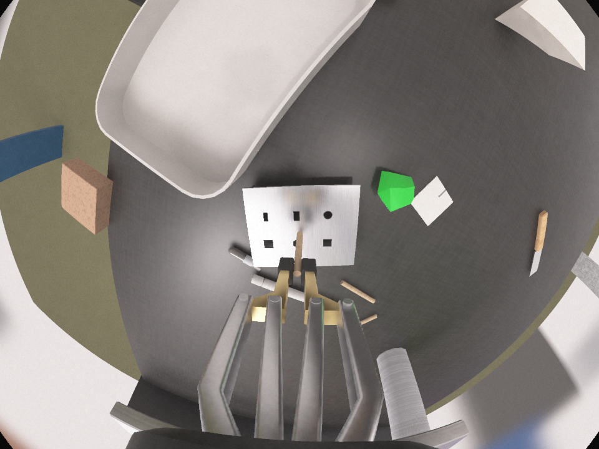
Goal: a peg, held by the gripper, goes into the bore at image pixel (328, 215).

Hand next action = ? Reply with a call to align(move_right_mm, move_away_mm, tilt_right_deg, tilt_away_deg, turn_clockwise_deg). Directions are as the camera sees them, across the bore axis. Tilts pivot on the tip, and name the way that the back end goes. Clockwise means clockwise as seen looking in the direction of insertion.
align(23.6, -14.2, 1, -2, 0)
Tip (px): (299, 233)
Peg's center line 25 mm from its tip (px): (298, 250)
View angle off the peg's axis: 29.5 degrees
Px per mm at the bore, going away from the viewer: 1.2
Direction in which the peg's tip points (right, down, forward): [0.04, -0.46, 0.89]
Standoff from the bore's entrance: 0.2 mm
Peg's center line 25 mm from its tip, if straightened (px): (299, 250)
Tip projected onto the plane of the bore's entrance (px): (299, 233)
